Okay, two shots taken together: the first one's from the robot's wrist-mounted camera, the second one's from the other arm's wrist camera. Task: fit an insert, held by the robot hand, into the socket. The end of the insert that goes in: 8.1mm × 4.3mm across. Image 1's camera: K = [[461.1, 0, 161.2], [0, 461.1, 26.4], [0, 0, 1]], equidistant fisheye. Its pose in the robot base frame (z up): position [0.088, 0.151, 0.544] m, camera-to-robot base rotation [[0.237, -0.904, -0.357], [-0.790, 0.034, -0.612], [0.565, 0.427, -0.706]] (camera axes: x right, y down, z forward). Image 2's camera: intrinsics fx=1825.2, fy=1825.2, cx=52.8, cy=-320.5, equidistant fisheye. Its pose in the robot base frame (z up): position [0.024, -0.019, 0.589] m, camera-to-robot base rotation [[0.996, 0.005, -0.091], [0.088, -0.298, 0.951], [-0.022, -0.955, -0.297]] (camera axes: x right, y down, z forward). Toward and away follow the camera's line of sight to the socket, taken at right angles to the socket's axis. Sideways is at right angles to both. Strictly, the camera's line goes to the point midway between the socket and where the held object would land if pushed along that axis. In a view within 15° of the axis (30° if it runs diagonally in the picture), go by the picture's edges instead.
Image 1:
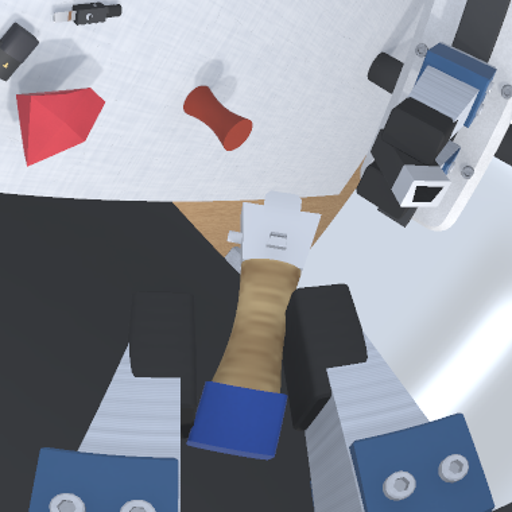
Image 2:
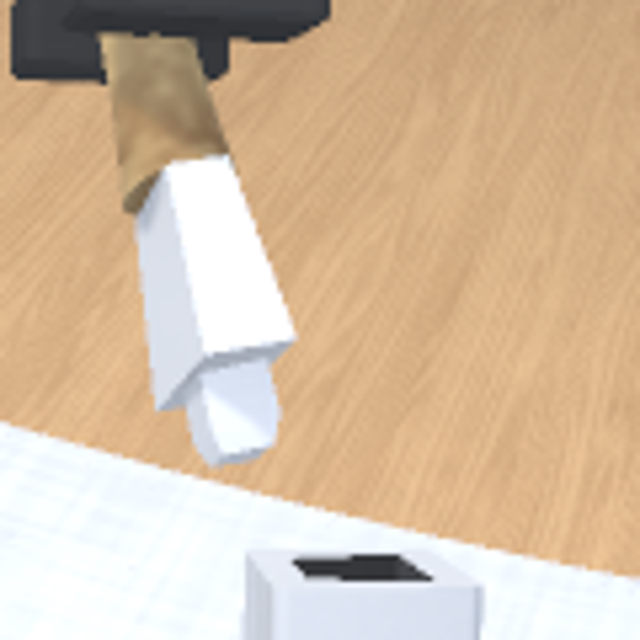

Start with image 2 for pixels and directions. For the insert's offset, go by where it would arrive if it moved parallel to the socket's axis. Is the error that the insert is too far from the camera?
Yes
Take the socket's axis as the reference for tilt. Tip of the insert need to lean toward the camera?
No
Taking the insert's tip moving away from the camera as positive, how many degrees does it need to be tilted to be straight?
12°
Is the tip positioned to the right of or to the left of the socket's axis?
left
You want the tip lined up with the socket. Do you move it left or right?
right
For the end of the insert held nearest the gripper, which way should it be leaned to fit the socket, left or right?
right
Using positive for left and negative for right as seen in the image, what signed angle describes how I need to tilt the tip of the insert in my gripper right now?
14°
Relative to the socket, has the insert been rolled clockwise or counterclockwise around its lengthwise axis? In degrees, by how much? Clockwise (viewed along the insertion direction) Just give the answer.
counterclockwise, 9°
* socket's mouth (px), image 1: [426, 194]
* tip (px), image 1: [283, 196]
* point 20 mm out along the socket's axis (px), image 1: [459, 249]
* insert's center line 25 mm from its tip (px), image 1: [266, 294]
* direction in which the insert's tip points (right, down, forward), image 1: [0.29, -0.50, 0.81]
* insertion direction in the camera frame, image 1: [0.03, -0.36, 0.93]
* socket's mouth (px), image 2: [357, 567]
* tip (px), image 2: [239, 457]
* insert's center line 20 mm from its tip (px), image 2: [176, 177]
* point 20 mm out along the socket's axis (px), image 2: [365, 122]
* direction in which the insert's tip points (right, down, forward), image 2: [0.18, 0.82, -0.55]
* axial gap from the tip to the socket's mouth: 1.8 mm
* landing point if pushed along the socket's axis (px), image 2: [239, 483]
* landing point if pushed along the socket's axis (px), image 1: [281, 191]
